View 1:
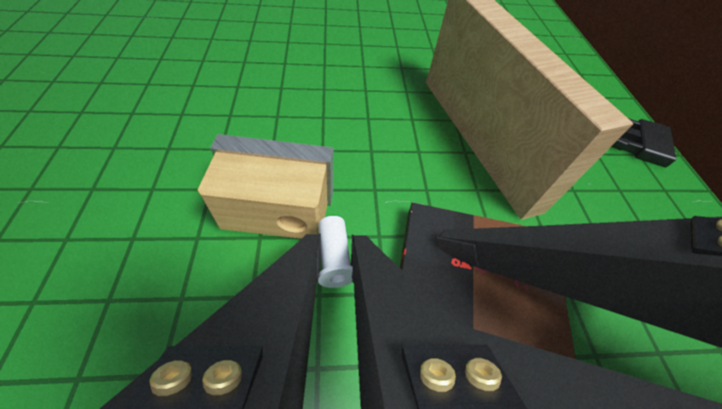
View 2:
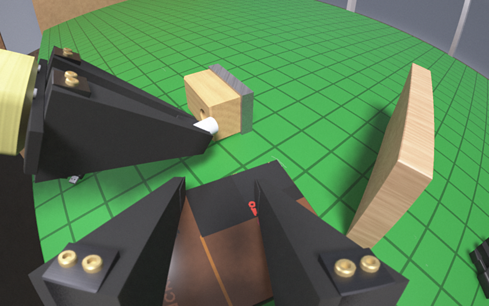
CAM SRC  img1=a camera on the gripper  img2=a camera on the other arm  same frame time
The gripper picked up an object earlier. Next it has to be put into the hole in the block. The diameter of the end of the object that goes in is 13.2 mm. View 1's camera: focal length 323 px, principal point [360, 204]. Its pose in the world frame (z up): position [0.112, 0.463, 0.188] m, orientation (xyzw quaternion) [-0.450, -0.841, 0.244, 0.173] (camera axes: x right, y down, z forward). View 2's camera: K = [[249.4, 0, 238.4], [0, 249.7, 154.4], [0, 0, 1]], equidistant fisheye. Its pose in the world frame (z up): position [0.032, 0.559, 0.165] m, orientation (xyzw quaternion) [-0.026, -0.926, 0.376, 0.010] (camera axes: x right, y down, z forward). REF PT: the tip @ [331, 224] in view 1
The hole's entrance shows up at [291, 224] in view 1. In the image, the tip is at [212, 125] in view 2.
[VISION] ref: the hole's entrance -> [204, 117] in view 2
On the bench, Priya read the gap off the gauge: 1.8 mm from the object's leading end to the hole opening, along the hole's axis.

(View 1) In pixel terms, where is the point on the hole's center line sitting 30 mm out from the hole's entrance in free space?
[278, 278]
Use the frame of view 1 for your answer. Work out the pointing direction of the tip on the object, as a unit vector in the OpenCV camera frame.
[-0.16, -0.77, 0.62]
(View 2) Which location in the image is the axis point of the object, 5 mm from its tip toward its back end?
[207, 127]
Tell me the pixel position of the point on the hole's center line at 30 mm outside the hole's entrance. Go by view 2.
[170, 130]
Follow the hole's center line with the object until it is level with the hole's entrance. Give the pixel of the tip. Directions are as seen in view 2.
[214, 124]
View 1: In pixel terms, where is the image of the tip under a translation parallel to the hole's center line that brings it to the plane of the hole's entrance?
[332, 221]
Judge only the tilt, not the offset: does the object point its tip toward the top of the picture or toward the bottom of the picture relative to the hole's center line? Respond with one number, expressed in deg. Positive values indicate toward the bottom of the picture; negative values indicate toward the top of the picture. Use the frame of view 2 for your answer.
-5.0
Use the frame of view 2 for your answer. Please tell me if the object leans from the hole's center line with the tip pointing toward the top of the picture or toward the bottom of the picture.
Up
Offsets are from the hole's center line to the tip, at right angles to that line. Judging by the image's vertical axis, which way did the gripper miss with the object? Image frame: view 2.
Down
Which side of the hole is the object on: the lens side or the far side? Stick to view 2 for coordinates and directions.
the lens side
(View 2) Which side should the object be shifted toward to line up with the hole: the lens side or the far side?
the far side
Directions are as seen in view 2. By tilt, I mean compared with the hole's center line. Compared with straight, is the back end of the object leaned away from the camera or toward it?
Toward the camera
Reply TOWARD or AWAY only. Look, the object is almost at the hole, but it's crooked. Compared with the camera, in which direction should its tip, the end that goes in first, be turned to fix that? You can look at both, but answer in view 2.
TOWARD
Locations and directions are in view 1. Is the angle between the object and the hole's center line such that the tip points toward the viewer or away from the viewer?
Away
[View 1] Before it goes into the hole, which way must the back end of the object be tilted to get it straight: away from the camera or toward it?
The back end must be tilted 7.1° away from the camera.
